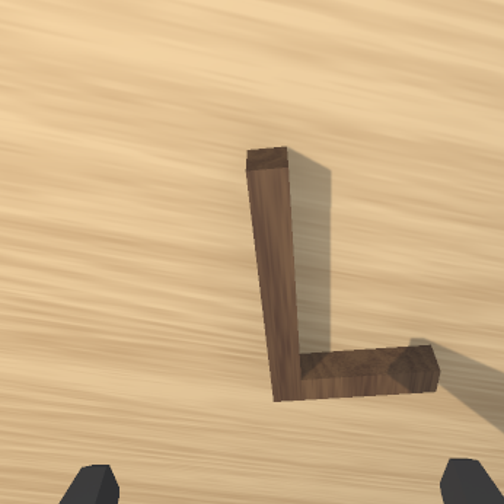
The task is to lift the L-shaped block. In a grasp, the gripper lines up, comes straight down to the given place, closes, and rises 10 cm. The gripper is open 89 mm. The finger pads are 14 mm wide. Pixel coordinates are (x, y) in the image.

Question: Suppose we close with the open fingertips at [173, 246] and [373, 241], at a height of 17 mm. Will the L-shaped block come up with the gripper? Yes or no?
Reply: Yes
